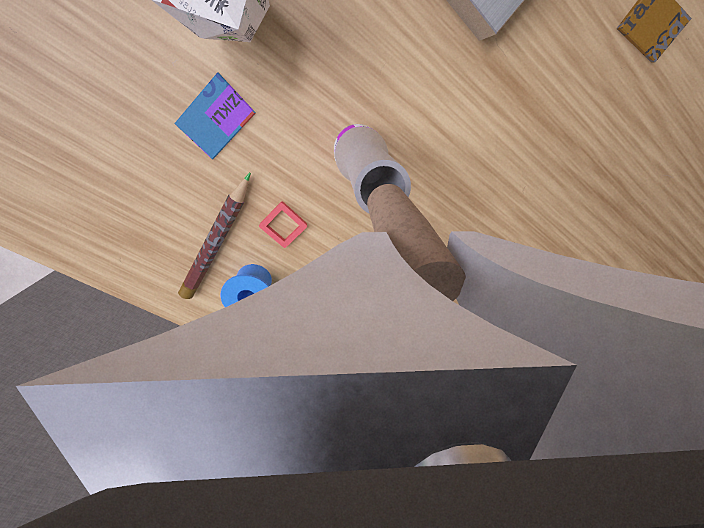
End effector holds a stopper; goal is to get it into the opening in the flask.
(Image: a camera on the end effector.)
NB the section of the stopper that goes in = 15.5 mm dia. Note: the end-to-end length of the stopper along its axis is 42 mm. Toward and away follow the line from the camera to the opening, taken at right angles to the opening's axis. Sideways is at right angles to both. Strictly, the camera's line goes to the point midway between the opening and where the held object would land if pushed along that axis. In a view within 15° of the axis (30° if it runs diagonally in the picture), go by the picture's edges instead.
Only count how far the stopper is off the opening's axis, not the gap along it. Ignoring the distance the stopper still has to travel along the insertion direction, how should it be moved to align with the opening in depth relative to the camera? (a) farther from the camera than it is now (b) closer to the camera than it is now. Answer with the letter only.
b
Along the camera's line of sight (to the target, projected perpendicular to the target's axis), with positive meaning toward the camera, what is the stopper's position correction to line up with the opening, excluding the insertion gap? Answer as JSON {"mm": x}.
{"mm": 1.6}
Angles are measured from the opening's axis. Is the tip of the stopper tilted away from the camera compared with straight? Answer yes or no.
no
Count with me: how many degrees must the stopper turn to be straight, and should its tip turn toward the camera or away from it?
13 degrees, away from the camera.
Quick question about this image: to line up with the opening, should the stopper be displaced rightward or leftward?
It should be displaced rightward.
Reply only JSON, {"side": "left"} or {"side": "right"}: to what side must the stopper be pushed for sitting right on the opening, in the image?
{"side": "right"}
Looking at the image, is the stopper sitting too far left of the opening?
Yes
